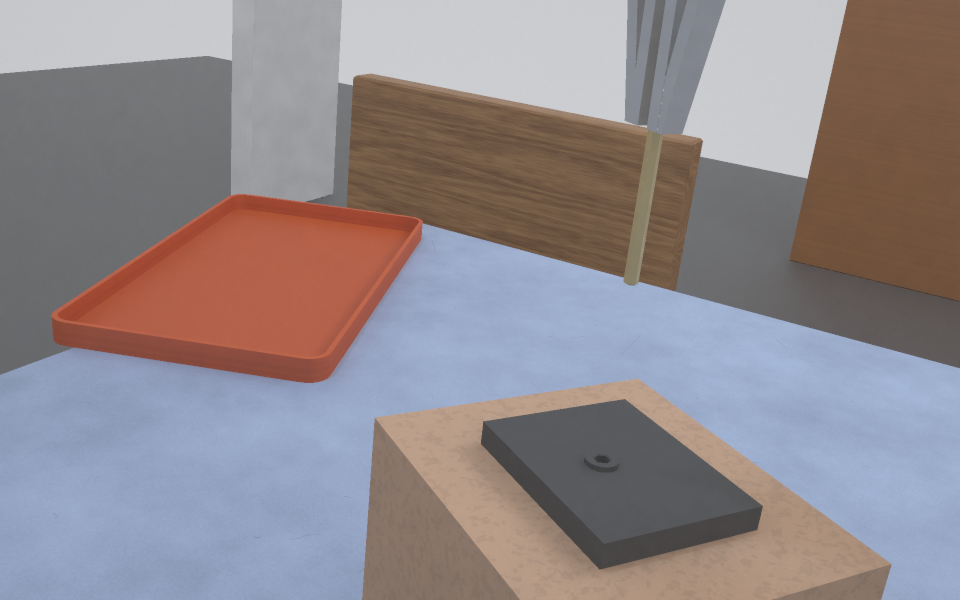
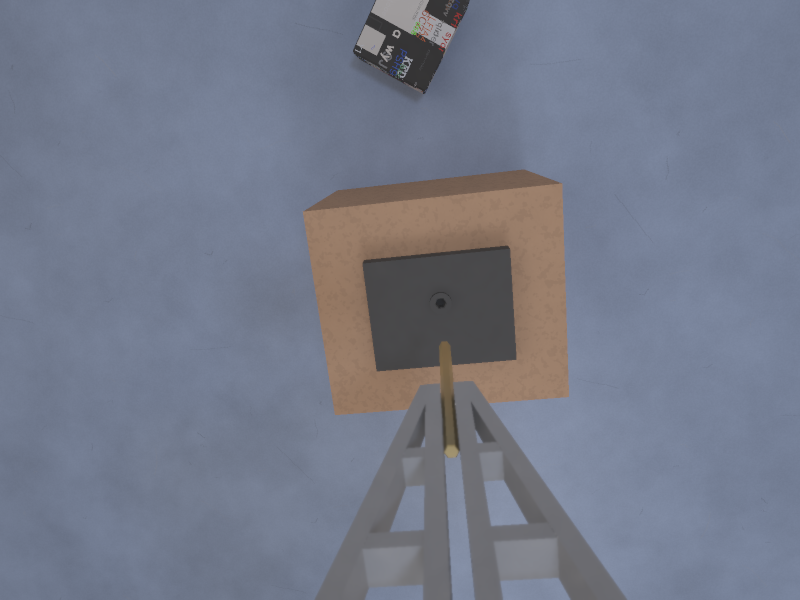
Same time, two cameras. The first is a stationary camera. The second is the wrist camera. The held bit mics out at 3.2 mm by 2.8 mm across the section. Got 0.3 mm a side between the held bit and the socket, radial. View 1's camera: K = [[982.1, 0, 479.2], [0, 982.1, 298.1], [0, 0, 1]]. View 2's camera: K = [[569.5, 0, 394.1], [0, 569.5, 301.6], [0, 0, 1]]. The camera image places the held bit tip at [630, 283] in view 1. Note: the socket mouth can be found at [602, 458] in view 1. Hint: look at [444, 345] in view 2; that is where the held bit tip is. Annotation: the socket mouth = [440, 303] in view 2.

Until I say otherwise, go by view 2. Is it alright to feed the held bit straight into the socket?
Yes. It's lined up and straight, so push it straight in.
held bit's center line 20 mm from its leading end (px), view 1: [645, 191]
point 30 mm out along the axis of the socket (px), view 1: [622, 337]
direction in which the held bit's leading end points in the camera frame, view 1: [-0.10, 0.93, 0.36]
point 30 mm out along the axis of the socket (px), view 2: [442, 331]
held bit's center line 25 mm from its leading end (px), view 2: [447, 382]
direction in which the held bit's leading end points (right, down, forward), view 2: [0.06, -0.28, 0.96]
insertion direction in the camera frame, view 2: [0.06, -0.28, 0.96]
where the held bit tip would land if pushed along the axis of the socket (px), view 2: [441, 303]
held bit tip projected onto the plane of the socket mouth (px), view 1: [601, 457]
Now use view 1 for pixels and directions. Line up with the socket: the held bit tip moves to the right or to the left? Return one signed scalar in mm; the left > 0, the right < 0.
-0.1
